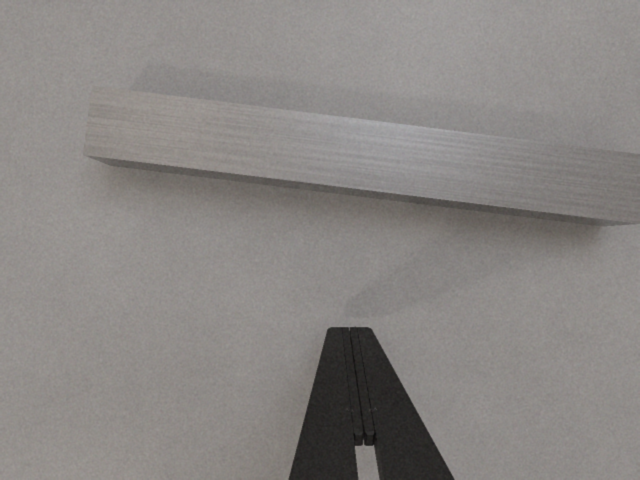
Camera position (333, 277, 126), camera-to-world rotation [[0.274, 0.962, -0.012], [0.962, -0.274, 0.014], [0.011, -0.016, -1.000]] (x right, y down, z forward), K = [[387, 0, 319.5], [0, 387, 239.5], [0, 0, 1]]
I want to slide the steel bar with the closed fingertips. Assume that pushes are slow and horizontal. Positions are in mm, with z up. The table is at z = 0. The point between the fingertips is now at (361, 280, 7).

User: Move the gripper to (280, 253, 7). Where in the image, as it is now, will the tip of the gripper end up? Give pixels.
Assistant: (193, 102)

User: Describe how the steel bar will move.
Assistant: It slides, and turns clockwise by about 15° (seen from above).

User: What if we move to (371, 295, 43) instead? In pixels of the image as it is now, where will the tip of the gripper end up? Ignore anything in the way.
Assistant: (442, 393)
